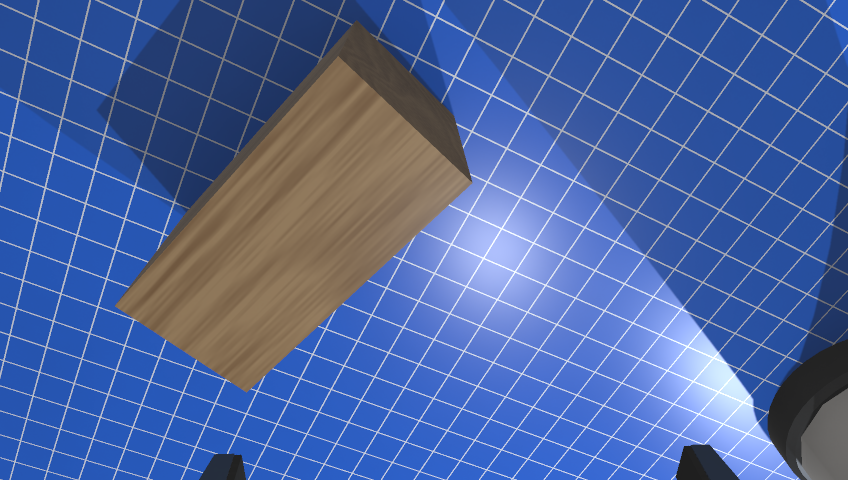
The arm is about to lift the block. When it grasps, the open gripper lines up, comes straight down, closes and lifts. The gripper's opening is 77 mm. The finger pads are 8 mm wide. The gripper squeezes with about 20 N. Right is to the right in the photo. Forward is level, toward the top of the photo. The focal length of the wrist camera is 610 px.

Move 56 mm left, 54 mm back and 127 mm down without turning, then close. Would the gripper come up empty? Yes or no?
Yes
